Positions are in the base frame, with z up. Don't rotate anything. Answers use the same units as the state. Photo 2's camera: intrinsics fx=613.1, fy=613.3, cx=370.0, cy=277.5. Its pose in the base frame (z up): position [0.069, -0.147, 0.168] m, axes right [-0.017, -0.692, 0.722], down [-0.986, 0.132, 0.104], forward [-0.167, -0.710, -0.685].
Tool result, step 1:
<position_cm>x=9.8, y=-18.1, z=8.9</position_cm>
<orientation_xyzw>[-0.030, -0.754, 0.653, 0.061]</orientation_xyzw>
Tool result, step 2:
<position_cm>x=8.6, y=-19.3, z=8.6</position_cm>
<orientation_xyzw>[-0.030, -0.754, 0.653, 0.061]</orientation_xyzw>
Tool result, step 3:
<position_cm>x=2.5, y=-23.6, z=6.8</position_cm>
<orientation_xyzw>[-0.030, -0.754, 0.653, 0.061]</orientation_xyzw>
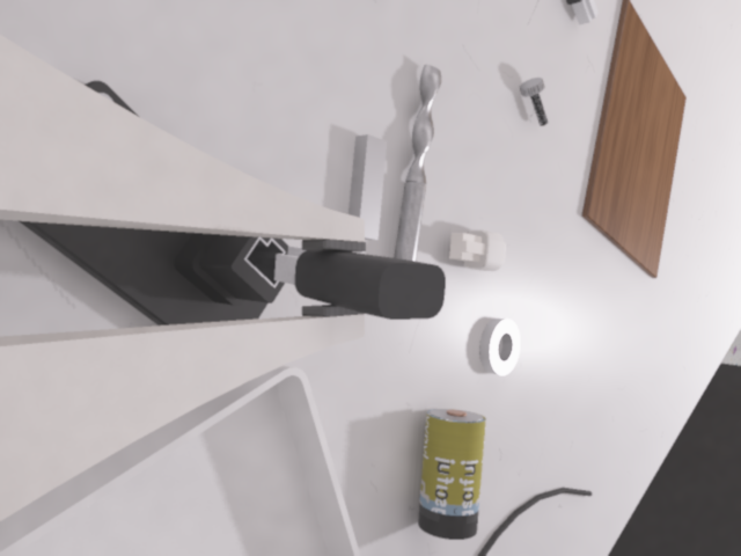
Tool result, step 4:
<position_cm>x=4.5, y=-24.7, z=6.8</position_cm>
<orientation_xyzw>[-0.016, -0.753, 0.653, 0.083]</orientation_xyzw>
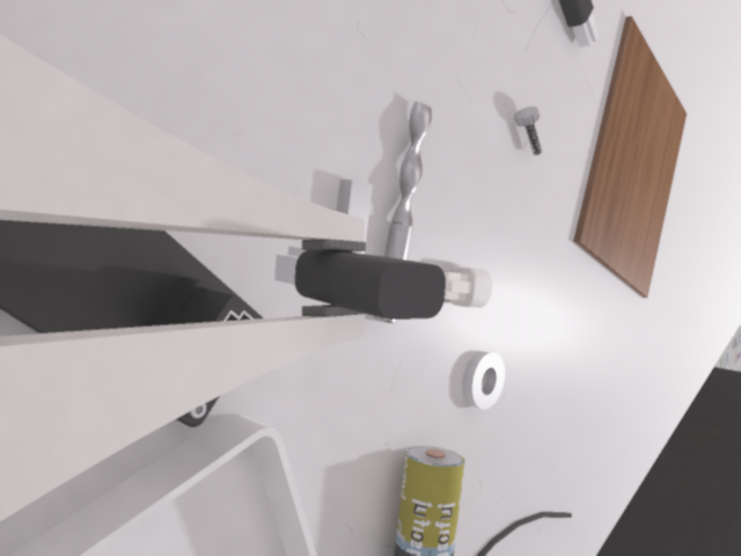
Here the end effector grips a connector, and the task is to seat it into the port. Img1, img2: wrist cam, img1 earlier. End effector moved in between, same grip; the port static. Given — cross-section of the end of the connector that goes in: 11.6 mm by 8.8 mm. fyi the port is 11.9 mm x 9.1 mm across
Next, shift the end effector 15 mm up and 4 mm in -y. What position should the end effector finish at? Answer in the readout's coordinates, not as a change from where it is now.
x=4.5, y=-25.1, z=8.3
